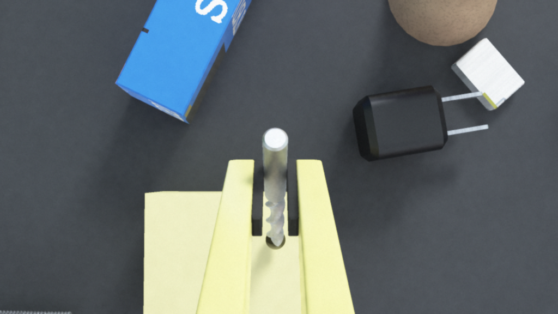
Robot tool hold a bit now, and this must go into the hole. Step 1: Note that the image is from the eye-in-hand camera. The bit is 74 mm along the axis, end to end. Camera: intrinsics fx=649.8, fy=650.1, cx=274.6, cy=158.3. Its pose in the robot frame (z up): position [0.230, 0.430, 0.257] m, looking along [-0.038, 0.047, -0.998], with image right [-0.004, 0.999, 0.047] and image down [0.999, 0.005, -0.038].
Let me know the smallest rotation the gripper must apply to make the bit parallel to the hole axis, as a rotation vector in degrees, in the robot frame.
[-3, 21, 0]

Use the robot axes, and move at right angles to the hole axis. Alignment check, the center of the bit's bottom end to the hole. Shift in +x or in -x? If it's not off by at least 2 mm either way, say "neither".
neither

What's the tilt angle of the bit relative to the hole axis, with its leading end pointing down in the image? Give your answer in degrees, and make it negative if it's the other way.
+21

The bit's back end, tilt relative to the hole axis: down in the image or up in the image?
Up

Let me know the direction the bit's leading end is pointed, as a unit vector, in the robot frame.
[0.36, 0.05, -0.93]

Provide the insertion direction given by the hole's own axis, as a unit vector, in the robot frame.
[0.00, 0.00, -1.00]

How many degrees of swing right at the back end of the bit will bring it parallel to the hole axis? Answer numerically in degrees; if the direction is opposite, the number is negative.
+3
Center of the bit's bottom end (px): (275, 238)
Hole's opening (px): (275, 239)
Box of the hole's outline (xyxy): [265, 229, 285, 249]
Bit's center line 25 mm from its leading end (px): (275, 213)
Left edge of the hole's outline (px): (265, 239)
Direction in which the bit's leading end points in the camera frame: [0.00, 0.40, 0.92]
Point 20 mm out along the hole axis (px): (278, 245)
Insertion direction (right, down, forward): [-0.05, 0.04, 1.00]
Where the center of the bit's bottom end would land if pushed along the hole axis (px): (274, 237)
